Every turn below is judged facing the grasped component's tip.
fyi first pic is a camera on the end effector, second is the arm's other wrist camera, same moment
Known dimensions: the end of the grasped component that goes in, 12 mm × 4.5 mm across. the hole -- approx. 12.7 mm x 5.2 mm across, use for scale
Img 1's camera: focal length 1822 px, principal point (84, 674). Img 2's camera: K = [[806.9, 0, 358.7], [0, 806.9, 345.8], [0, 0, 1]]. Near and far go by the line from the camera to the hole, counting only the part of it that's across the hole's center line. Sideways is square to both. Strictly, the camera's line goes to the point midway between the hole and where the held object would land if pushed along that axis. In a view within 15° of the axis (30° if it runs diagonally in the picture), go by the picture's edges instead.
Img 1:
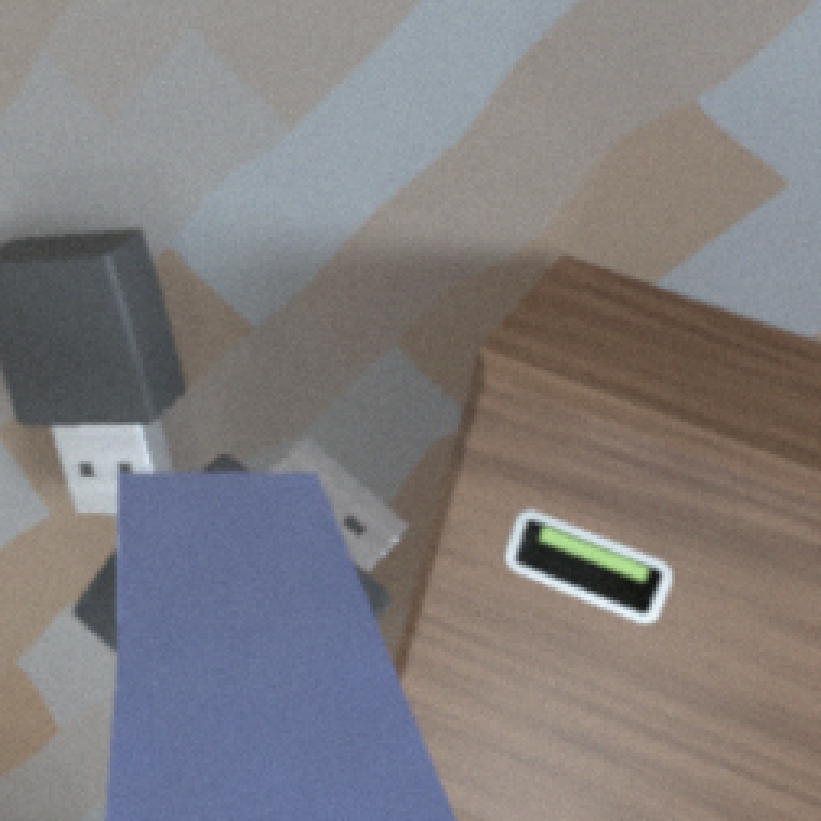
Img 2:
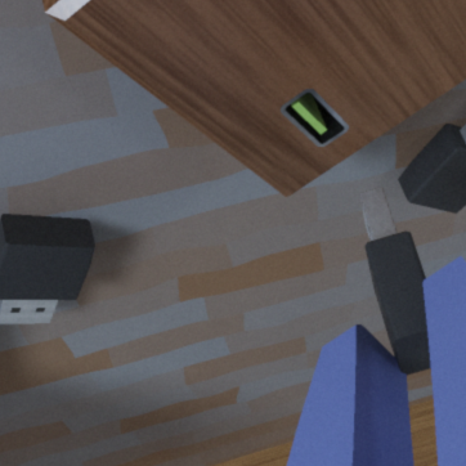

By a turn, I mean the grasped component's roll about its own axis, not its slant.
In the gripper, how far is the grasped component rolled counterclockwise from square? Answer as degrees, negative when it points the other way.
+28

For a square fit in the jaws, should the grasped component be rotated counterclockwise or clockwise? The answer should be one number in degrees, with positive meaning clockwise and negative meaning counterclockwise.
+28
